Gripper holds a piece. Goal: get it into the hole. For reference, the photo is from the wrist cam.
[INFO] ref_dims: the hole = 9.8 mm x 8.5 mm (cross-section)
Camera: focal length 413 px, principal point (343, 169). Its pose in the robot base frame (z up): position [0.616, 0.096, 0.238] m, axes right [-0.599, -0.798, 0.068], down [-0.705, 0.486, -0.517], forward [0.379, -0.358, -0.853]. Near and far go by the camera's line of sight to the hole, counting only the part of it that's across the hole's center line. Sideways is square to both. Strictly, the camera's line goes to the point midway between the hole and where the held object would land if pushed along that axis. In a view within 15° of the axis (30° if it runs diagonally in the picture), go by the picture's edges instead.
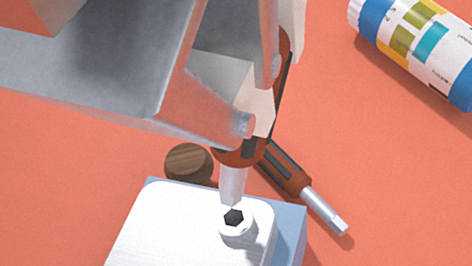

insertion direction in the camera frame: [-0.07, 0.52, 0.85]
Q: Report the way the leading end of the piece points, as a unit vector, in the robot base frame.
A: [0.14, 0.17, -0.97]
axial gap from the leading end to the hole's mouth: 15.5 mm
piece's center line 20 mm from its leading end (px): (233, 173)
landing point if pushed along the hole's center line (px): (236, 214)
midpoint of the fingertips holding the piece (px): (249, 80)
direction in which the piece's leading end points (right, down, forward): [-0.29, 0.49, 0.83]
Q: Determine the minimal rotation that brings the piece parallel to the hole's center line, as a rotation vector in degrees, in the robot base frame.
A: [-10, 8, 0]
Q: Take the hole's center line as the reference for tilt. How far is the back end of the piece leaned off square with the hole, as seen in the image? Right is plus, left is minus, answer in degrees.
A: 11.3°
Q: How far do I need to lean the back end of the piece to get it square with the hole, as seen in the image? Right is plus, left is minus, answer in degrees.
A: -11.3°
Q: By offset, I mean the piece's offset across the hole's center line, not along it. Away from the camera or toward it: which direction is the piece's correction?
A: Toward the camera.
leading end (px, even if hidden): (230, 197)
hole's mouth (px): (233, 217)
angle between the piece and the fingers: 12.9°
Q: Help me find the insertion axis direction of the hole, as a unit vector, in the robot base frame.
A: [0.00, 0.00, -1.00]
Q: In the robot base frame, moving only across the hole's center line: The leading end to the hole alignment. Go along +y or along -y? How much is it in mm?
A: 1.6 mm +y
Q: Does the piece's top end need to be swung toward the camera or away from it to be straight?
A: The top end needs to be swung away from the camera.
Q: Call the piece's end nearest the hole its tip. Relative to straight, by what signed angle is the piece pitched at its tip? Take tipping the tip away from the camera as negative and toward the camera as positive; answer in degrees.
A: -6.3°
